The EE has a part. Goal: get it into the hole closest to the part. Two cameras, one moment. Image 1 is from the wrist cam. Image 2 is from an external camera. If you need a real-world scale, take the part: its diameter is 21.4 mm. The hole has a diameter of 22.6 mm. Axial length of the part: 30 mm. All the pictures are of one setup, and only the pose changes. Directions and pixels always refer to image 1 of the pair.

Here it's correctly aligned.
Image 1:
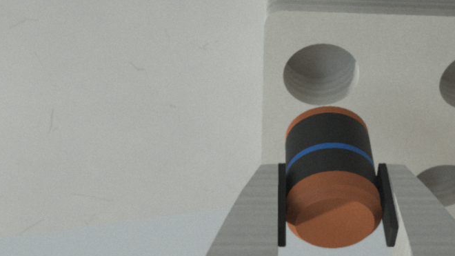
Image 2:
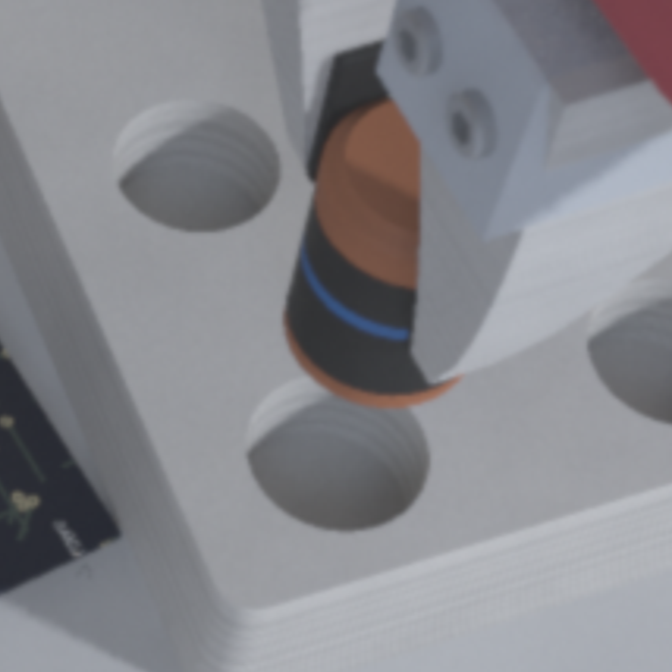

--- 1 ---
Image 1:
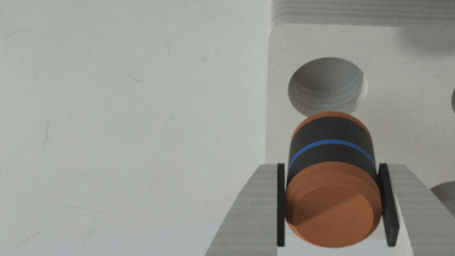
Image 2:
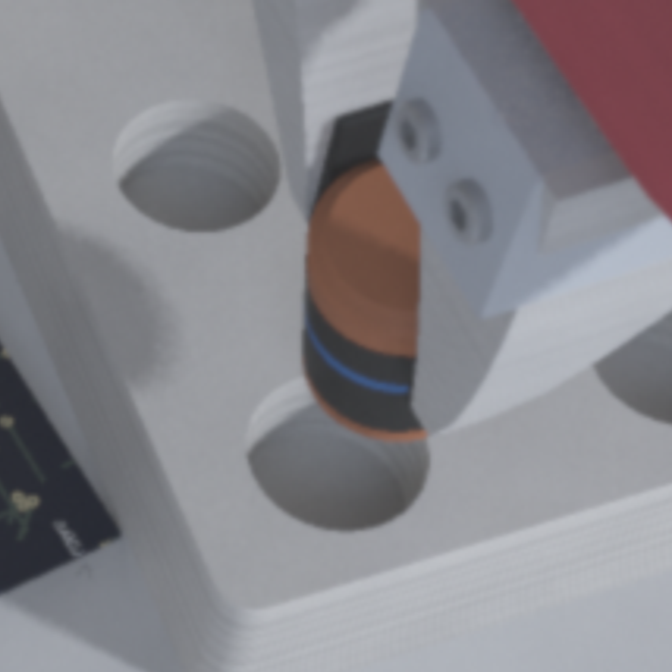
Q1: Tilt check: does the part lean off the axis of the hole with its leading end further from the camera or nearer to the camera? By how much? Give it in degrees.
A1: 11 degrees further

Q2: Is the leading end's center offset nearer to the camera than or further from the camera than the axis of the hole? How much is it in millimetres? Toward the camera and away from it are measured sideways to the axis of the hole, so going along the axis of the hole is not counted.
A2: 4.0 mm further
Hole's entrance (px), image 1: [327, 90]
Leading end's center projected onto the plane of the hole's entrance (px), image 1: [326, 101]

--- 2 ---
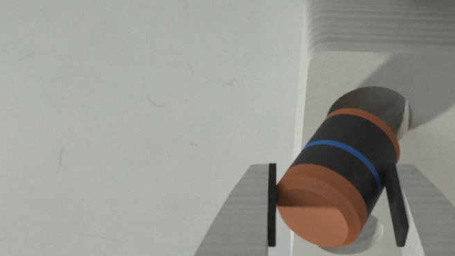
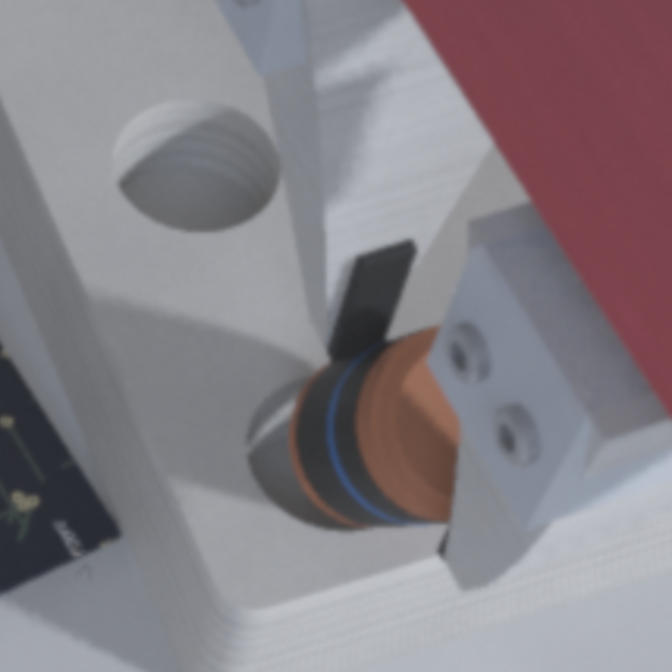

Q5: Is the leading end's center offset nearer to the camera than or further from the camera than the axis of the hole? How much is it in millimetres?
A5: 1.7 mm further
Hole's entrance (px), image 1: [368, 121]
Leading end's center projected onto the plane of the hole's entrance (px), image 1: [360, 127]

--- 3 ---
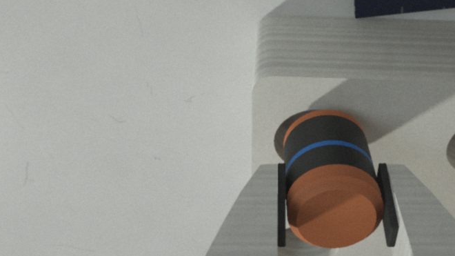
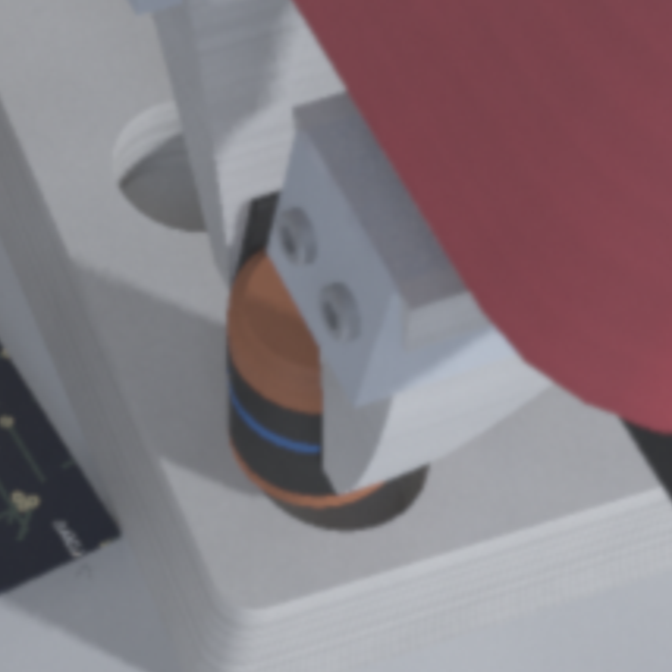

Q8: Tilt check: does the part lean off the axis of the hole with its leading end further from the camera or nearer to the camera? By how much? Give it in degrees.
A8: 7 degrees further

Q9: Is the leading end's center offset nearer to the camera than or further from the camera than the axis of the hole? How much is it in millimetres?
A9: 2.1 mm nearer
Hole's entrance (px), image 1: [315, 141]
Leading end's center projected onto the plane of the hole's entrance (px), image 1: [323, 135]
